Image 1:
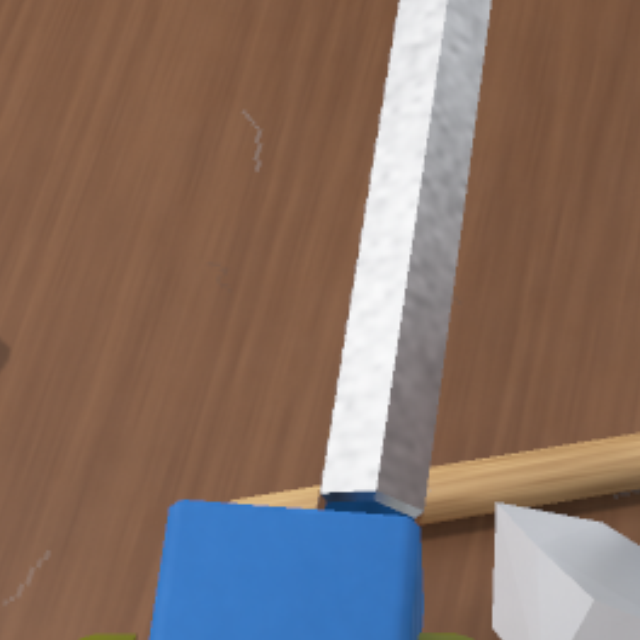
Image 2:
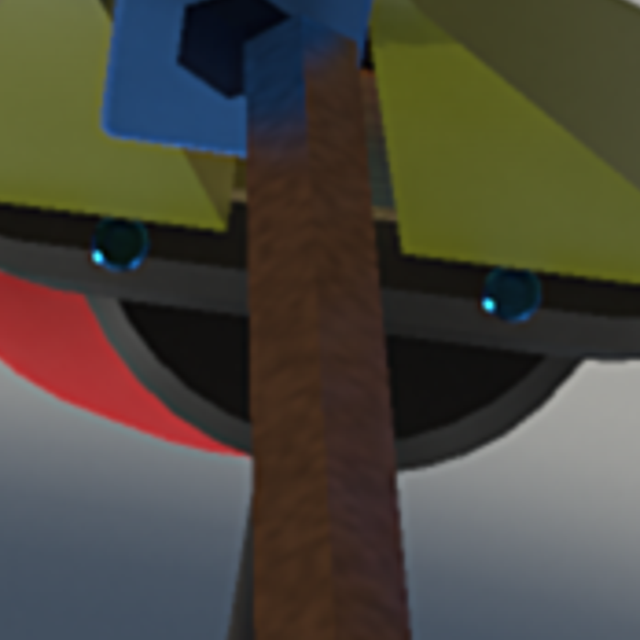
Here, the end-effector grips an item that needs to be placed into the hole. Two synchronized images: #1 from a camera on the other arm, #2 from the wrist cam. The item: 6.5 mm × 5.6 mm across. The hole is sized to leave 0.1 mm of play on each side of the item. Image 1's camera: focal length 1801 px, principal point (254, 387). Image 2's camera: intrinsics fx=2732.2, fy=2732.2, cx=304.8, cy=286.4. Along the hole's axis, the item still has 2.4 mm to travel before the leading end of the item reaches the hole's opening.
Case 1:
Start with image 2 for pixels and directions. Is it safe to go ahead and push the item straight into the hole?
No. Swing the item's back end 2.4° left, pivoting on its leading end. Roll it 9.1° clockwise, as seen from its back end. Shift the item 3.3 mm left. Then guide it straight in.
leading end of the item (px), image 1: (367, 520)
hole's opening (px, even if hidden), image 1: (303, 553)
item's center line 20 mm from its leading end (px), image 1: (413, 211)
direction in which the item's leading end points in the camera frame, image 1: [-0.16, 0.88, -0.45]
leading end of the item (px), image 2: (300, 67)
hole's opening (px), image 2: (237, 42)
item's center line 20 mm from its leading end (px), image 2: (312, 282)
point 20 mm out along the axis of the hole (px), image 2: (221, 259)
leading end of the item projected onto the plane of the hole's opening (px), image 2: (301, 44)
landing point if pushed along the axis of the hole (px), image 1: (363, 560)
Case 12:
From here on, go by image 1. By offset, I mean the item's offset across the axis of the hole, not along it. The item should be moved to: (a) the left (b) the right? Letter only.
a
